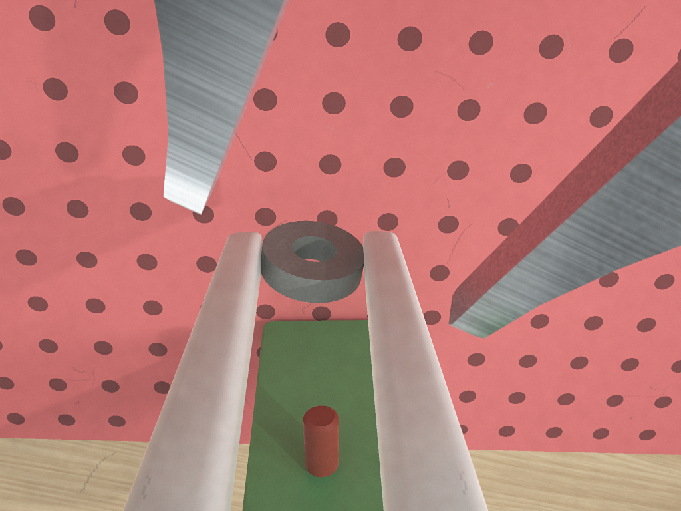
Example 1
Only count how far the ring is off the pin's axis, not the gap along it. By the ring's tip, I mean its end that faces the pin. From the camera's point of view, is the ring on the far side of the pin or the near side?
The far side

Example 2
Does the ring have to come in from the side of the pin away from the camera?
Yes

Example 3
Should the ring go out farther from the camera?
No

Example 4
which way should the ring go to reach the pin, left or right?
right

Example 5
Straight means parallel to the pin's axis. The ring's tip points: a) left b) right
a
